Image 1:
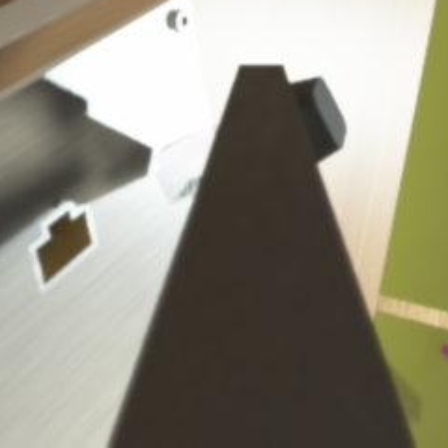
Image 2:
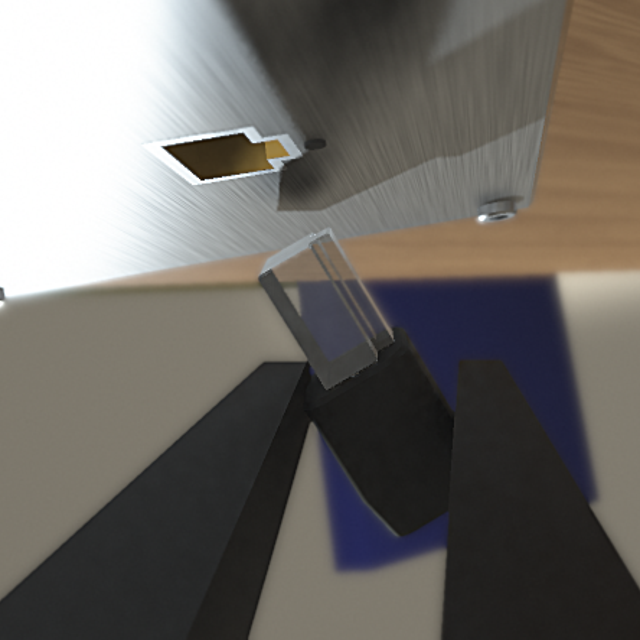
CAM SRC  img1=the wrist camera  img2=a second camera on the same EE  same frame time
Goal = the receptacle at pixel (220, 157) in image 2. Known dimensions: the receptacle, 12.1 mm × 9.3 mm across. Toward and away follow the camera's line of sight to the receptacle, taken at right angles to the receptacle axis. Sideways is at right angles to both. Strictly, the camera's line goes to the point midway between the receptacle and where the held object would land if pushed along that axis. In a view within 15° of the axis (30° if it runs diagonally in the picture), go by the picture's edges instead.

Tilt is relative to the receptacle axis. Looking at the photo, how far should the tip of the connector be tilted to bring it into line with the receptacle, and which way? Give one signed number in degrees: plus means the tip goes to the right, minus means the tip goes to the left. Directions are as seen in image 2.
24°
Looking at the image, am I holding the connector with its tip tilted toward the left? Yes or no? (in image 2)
Yes
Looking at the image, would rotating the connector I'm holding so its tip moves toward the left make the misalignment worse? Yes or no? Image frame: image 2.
Yes
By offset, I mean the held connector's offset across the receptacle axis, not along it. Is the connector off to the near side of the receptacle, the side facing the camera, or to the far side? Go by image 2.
far
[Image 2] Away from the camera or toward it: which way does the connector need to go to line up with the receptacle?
toward
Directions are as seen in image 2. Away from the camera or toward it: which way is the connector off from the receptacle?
away
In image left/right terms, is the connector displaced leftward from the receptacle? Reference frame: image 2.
No
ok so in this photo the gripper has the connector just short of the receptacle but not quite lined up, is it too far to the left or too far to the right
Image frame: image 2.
too far to the right
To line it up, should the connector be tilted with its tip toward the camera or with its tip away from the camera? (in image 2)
Tilt it 18° with its tip away from the camera.
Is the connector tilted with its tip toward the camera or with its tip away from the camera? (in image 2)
It's tilted 18° with its tip toward the camera.
